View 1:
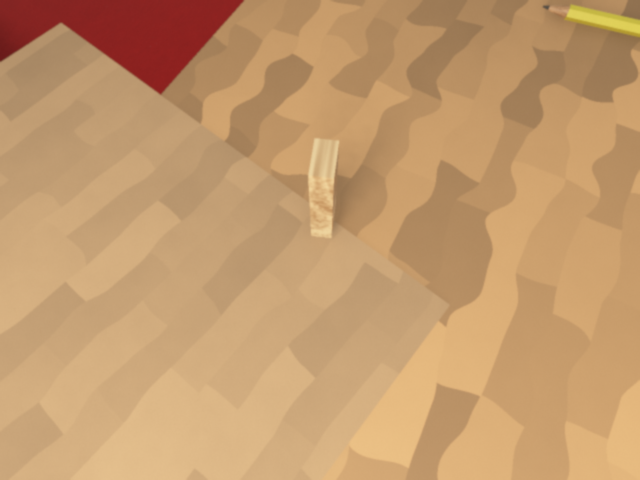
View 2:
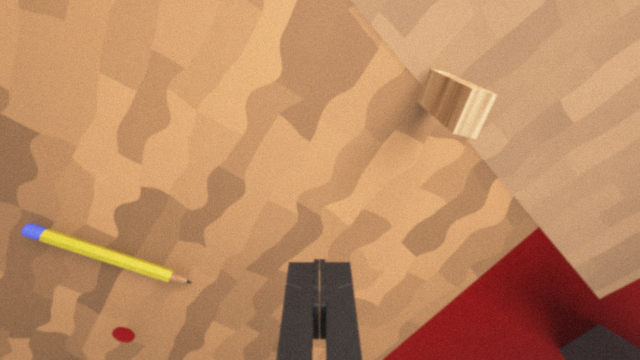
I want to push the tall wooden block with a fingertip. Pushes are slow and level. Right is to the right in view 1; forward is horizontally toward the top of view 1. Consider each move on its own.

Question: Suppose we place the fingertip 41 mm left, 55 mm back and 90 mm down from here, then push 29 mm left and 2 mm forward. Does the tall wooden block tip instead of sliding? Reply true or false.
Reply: true

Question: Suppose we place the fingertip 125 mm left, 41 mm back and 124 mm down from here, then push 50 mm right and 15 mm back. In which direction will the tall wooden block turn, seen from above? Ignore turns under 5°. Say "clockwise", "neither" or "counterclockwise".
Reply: counterclockwise

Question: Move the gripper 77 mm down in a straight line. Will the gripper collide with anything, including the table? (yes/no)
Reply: no
